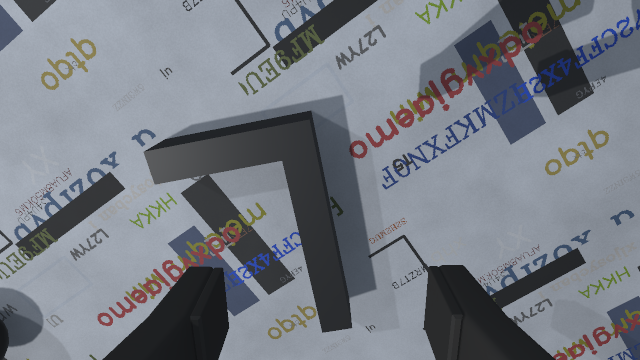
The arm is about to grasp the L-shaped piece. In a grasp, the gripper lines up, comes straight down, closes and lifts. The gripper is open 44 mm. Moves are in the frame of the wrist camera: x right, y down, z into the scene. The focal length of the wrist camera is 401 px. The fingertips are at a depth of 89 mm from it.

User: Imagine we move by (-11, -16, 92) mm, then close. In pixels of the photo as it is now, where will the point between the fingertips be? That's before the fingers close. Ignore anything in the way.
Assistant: (297, 201)

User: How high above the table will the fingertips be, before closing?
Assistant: 32 mm

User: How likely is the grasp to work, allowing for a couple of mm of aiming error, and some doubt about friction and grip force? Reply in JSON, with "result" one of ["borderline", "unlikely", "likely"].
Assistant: {"result": "unlikely"}
